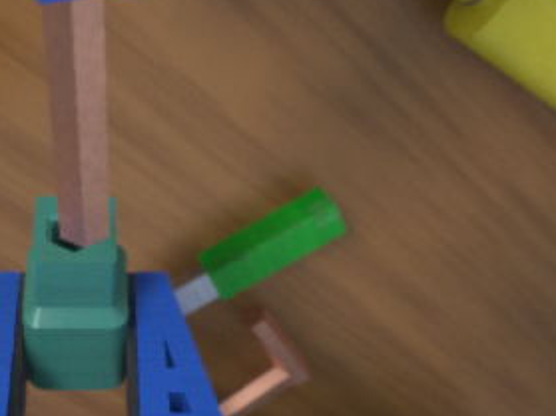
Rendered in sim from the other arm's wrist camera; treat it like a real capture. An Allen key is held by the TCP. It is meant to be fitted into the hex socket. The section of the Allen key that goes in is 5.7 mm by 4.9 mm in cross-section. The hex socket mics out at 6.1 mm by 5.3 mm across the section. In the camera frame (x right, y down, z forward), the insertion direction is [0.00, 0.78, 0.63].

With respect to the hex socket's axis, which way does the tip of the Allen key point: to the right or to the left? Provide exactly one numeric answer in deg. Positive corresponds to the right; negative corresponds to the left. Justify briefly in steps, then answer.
Tip at (85, 228)
20 mm back along its center line: (76, 75)
If it were straight, that would be at (83, 69)
The difference has a component of 6.6 px to the left
At about 11.53 px/mm, that's 6.6 / 11.53 = 0.6 mm
Its tail end leans asin(0.6 / 20) = 2° that way, so its tip points to the right
So: 2
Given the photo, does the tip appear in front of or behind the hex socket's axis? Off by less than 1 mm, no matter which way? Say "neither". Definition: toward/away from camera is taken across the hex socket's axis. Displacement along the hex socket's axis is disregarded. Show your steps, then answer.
Tip at (85, 228), hex socket at (74, 228)
Gap along the axis ≈ 9.7 mm
Pushed straight in, it lands at (85, 290)
Its miss has a component of 62.5 px toward the viewer
Scale that way ≈ 6.79 px/mm
Offset = 62.5 / 6.79 = 9.2 mm
So: In front
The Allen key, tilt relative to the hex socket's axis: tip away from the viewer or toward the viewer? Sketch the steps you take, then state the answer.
If it were straight, the Allen key would be seen about 43° from end-on
It's seen about 41° from end-on
Its tail end leans 43 - 41 = 2° toward the viewer, so its tip points away from the viewer
So: Away
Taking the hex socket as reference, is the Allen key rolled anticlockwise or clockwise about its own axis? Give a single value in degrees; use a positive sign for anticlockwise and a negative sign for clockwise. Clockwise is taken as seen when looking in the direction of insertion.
1
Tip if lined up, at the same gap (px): (73, 166)
